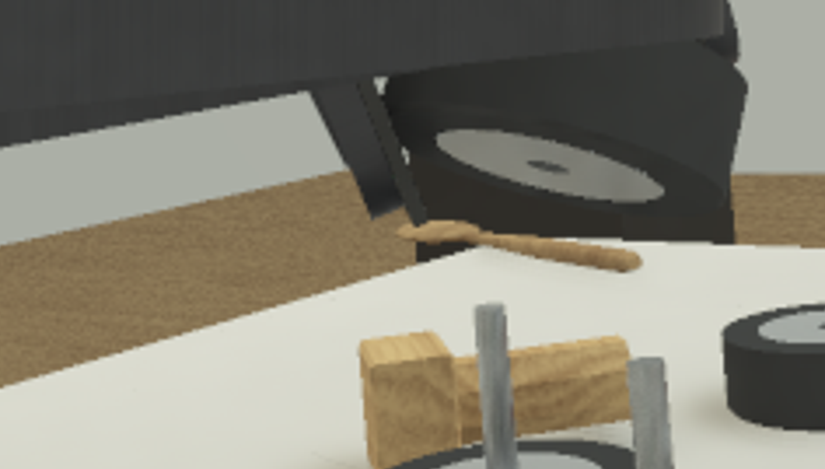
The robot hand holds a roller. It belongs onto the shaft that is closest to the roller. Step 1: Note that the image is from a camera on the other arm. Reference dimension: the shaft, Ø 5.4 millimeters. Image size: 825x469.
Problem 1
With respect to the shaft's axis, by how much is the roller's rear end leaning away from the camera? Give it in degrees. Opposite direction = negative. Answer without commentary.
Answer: +20

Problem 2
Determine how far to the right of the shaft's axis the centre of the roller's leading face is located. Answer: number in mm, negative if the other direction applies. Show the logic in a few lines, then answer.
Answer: Lower end at (548, 167), shaft at (645, 361)
Gap along the axis ≈ 27.8 mm
Pushed straight on, it lands at (565, 365)
Its miss has a component of 80.4 px to the left
Scale that way ≈ 7.14 px/mm
Offset = 80.4 / 7.14 = 11.3 mm
So: -11.3

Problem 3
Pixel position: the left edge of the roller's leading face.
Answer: (376, 128)

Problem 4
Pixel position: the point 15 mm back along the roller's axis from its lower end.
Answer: (572, 66)

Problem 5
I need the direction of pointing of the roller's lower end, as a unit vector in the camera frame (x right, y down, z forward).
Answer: [-0.22, 0.91, -0.34]

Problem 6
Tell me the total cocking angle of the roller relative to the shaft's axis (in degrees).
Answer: 26°
